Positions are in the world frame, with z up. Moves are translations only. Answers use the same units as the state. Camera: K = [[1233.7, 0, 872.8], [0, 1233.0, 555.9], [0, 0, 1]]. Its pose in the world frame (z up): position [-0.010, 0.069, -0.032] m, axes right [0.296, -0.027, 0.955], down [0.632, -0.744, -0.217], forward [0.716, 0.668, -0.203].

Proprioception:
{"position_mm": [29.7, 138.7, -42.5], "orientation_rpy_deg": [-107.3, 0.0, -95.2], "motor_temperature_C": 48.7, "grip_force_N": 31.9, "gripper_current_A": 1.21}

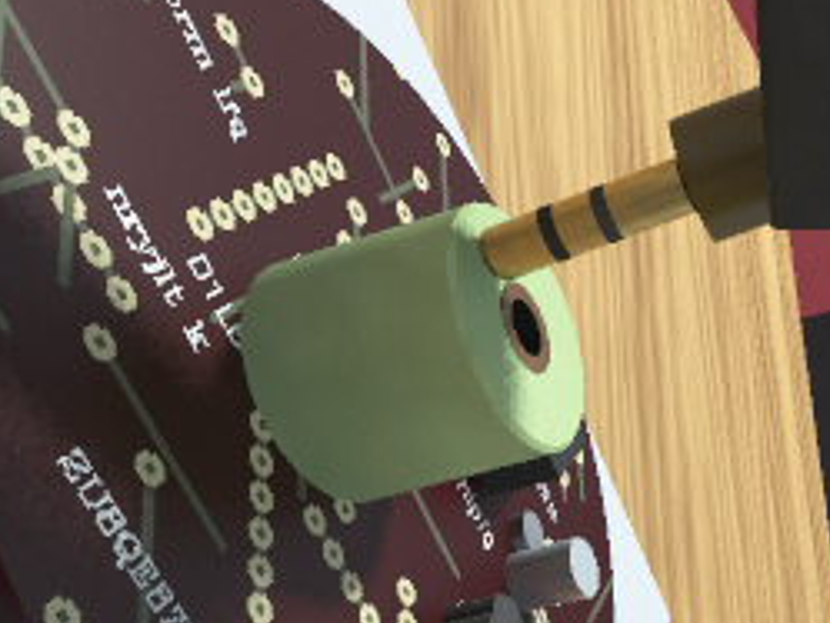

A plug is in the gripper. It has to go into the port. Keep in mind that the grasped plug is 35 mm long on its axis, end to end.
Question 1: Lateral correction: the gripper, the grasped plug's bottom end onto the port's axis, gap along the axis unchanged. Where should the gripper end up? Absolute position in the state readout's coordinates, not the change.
[35.1, 138.4, -42.5]
